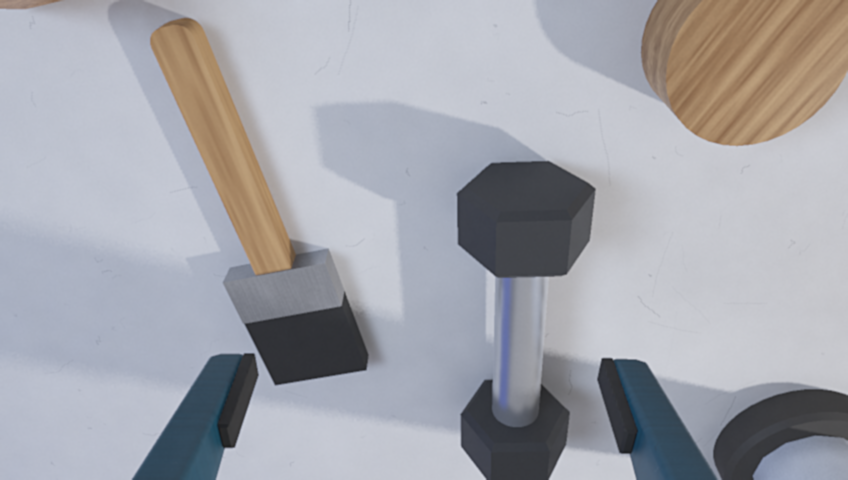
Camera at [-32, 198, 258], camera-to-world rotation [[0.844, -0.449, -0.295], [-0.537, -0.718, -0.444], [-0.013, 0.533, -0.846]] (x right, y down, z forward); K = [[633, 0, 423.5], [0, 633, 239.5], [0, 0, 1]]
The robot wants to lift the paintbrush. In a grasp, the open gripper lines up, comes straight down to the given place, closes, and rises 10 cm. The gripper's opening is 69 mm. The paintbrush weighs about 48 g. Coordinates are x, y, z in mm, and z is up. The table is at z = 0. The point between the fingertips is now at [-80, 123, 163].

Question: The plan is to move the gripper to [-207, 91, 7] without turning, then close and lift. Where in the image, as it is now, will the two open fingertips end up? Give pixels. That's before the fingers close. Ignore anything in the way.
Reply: [177, 285] and [316, 286]

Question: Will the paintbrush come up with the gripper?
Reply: No.
